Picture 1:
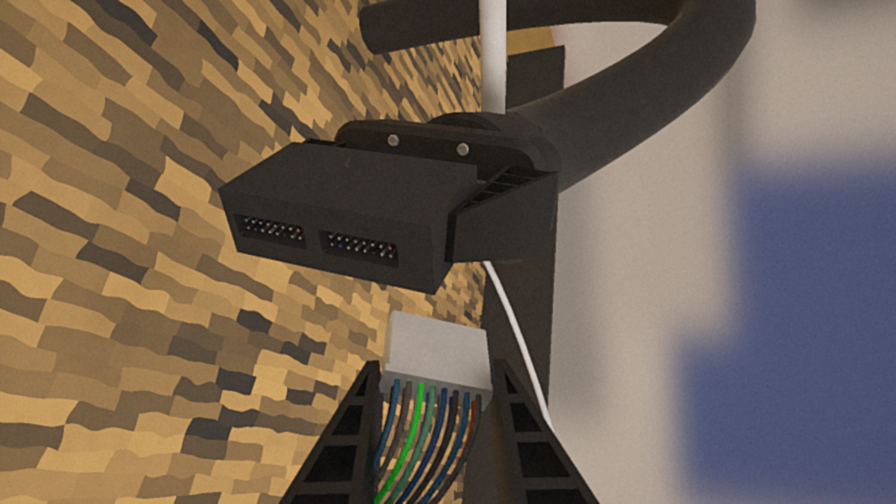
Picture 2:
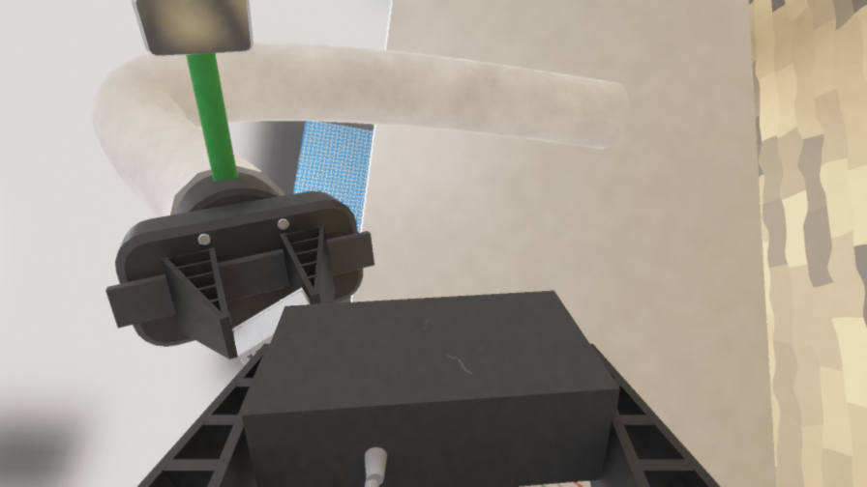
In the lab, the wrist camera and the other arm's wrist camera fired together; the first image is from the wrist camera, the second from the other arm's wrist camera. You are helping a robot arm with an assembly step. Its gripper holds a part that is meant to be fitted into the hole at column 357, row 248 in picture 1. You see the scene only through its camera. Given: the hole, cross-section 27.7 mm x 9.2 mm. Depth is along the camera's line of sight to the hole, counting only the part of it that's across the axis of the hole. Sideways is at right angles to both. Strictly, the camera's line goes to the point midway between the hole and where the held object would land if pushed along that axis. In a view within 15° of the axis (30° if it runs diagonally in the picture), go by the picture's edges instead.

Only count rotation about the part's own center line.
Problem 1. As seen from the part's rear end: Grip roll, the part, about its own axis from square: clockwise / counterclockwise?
Clockwise

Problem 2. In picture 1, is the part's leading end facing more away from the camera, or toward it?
Away
